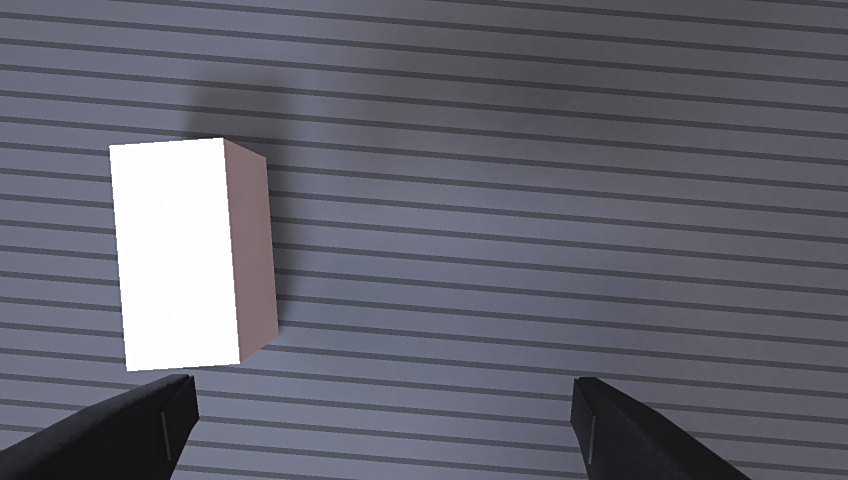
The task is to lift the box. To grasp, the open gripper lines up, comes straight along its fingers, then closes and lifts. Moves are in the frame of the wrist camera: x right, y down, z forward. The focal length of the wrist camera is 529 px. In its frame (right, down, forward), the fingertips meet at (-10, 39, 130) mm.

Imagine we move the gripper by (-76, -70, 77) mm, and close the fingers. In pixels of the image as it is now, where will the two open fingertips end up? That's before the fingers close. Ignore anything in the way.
(88, 159) and (322, 160)

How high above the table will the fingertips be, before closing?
17 mm

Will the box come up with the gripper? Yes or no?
Yes

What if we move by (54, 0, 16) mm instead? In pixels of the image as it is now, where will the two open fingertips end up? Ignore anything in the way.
(419, 379) and (753, 382)

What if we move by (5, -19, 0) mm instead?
(217, 318) and (592, 320)

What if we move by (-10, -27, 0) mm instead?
(155, 287) and (530, 289)

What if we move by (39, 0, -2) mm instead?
(353, 399) and (734, 402)
